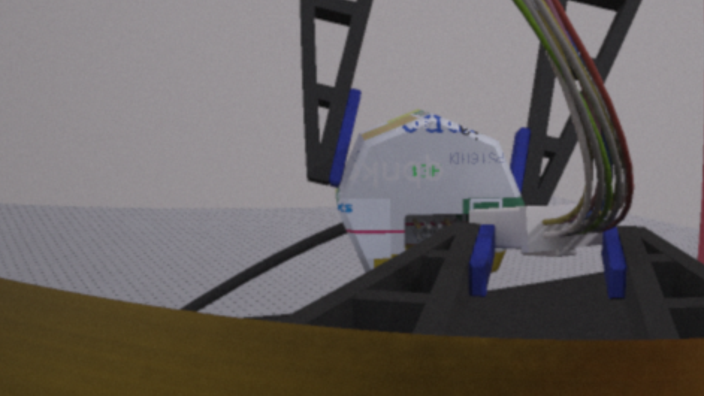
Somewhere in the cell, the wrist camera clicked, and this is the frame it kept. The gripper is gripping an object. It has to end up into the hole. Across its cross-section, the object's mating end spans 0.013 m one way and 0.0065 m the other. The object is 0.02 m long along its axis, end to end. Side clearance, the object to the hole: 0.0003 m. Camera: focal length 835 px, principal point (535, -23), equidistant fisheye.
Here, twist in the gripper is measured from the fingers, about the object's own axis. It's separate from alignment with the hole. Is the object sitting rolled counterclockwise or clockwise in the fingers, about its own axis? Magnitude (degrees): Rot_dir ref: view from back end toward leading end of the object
counterclockwise, 5.2°

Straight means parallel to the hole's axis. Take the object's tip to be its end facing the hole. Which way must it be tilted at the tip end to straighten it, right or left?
right

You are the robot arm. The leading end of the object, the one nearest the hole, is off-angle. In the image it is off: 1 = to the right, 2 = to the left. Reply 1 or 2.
2

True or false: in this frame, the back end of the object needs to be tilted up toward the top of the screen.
False

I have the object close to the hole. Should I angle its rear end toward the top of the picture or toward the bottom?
Bottom

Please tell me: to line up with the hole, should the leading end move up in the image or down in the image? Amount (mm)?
down, 2.1 mm

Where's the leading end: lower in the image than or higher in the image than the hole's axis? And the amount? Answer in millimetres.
higher, 2.1 mm

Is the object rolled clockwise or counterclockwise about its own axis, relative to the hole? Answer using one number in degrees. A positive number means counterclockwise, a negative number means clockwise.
0.0

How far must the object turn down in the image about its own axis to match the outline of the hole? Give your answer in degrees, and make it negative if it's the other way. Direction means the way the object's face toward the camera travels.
0.0
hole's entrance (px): (441, 232)
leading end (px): (501, 226)
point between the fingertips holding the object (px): (548, 240)
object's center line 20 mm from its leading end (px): (565, 226)
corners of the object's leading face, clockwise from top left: (467, 209), (531, 206), (532, 241), (469, 246)
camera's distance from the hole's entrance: 15.5 cm
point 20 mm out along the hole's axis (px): (458, 254)
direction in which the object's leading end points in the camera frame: [-0.54, 0.24, 0.81]
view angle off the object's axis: 30.2°
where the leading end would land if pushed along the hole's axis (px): (494, 220)
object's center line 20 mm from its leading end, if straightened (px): (528, 247)
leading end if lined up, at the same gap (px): (446, 239)
